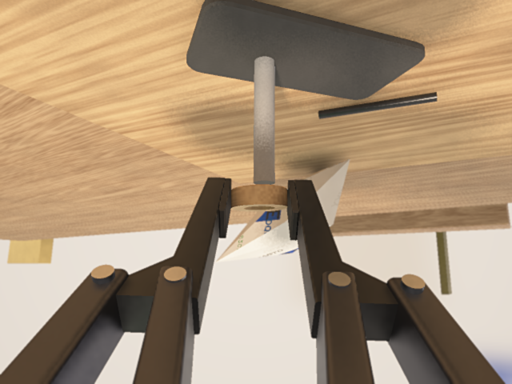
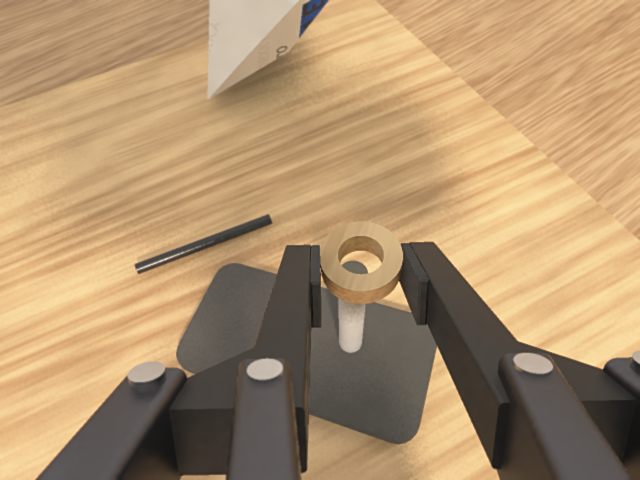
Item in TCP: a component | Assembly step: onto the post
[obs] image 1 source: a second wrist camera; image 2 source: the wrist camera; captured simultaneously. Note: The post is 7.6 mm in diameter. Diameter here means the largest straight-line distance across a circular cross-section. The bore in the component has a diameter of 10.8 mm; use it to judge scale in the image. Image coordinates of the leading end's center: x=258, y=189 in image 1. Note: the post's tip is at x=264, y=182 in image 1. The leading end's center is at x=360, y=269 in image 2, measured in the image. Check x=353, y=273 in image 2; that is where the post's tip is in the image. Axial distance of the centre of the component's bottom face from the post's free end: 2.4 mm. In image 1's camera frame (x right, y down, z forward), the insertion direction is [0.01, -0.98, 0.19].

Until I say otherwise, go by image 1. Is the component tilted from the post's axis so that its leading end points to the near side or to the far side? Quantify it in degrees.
2° to the near side

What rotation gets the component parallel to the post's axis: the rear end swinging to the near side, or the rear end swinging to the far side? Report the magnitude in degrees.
2° to the near side
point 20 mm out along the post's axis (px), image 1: x=264, y=240
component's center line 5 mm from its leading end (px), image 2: x=360, y=258
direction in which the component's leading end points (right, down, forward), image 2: [0.07, 0.57, 0.82]
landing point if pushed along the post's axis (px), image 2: x=360, y=273
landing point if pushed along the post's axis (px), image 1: x=259, y=182

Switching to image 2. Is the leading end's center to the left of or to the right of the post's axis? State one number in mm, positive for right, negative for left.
1.8

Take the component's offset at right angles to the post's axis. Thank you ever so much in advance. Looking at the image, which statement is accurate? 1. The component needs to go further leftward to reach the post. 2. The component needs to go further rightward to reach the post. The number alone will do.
1

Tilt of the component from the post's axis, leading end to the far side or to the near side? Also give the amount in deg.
1° to the near side
